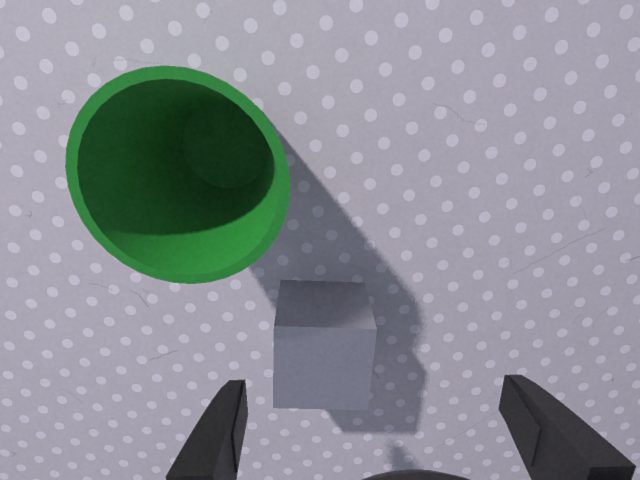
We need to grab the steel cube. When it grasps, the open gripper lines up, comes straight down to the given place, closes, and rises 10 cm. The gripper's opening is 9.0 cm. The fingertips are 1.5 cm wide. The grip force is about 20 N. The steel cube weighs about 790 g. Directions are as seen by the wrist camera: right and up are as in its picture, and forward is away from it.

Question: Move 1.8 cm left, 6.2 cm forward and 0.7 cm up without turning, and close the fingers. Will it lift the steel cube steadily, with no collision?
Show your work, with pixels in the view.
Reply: Open fingertips: (231, 336) and (411, 333)
Their height above the table: 3.0 cm
Way in: clear.
The fingers overlap it by 1.6 cm from their tips.
Width at the pads: 4.6 cm
Once gripped, the pads press on it head-on.
Weight: about 790 g
Center of mass: (321, 341), 0.8 cm horizontally from the middle of where it's gripped
The pads can hold that.
Answer: Yes.

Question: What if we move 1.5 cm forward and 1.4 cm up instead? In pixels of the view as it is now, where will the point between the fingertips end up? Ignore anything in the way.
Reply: (369, 343)

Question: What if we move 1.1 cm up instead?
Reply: (374, 364)
